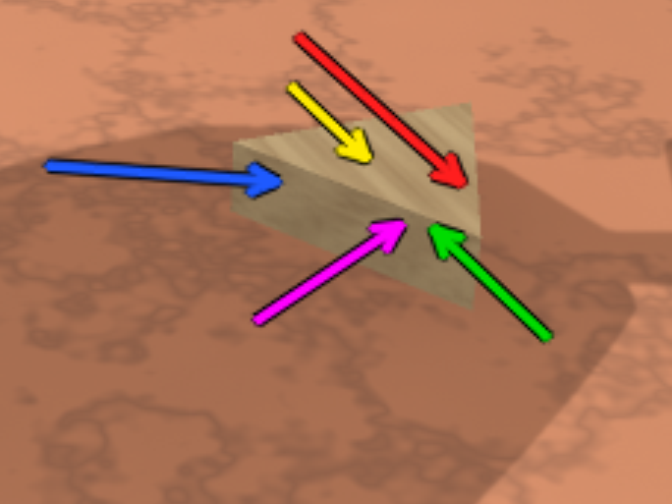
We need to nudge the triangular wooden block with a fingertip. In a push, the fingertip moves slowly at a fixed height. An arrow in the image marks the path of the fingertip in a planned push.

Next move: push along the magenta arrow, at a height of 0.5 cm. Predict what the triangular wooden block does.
It slides, and turns counterclockwise by about 20° (seen from above).
